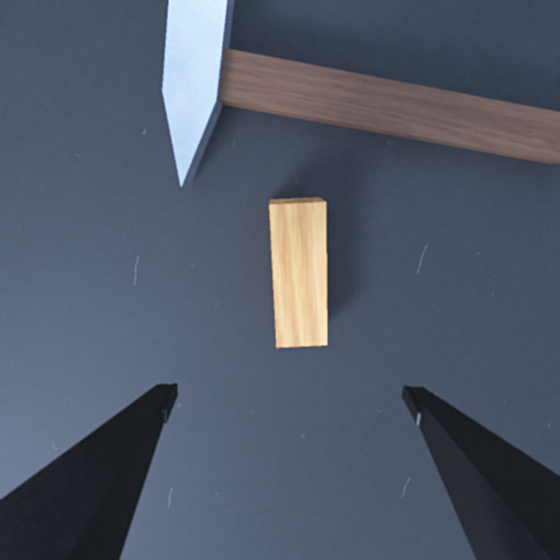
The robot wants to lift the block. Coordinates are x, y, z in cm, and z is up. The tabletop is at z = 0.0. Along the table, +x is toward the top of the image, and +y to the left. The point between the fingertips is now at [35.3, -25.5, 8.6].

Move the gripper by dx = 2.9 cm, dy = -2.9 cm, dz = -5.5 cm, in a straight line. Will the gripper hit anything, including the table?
No
